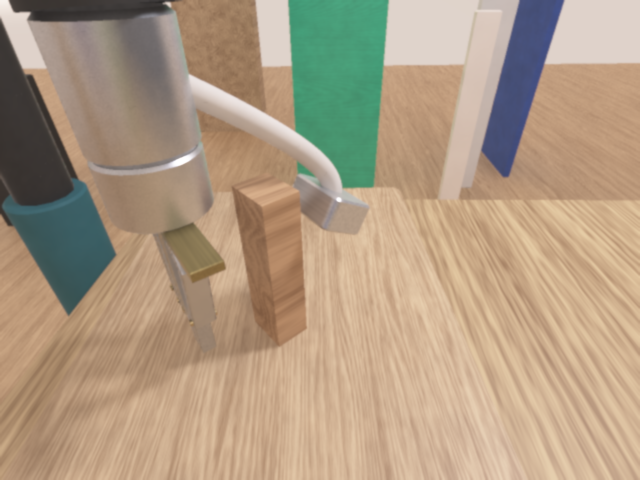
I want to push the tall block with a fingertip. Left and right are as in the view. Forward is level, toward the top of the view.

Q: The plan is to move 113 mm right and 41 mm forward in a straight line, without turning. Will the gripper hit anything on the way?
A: Yes.
